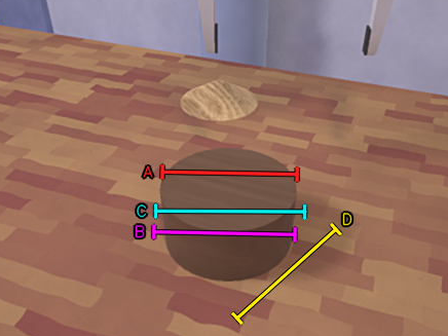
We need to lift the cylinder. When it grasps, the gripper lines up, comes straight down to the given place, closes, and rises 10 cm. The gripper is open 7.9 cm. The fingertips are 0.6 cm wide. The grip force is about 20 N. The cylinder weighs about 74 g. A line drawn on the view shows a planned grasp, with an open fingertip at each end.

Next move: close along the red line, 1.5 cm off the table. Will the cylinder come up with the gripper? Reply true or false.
false
